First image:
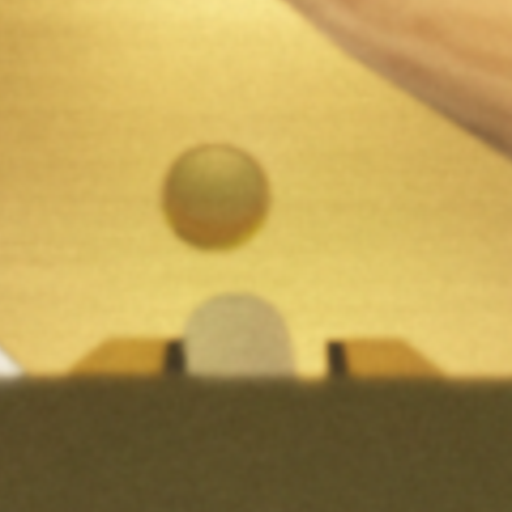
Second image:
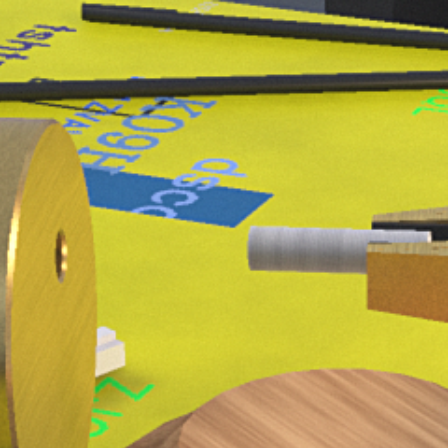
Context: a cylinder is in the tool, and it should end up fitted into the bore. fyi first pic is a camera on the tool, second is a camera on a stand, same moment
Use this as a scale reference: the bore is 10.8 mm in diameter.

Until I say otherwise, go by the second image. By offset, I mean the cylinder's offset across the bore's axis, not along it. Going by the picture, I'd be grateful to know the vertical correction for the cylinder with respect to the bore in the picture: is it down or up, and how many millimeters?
Down, 2.6 mm
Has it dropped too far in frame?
No
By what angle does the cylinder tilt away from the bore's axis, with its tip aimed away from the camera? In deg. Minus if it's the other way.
3
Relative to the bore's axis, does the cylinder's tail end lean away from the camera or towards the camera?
Towards
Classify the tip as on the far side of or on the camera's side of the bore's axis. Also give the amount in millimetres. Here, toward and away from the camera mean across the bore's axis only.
4.0 mm to the camera's side
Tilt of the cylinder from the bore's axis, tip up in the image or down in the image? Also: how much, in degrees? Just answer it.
0°
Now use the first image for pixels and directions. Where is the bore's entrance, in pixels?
(215, 198)
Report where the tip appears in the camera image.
(235, 344)
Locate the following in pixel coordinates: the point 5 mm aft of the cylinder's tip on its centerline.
(238, 362)
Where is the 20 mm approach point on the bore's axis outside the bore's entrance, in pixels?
(211, 240)
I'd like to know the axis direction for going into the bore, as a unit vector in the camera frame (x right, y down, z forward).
[-0.01, -0.31, 0.95]
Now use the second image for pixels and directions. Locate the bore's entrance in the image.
(61, 255)
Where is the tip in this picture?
(251, 248)
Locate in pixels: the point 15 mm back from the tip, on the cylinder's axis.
(318, 250)
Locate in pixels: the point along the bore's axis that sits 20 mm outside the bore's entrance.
(151, 257)
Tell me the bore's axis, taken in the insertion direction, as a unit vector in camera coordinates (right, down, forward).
[-1.00, -0.02, -0.03]
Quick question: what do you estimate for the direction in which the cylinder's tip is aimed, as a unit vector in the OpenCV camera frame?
[-1.00, -0.03, 0.02]
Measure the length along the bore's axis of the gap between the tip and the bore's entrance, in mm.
42.8
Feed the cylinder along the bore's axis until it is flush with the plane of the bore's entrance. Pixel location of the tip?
(57, 243)
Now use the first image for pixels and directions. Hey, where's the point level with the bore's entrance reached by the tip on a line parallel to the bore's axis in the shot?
(240, 233)
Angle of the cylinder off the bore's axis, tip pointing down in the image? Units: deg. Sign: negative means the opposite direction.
-1
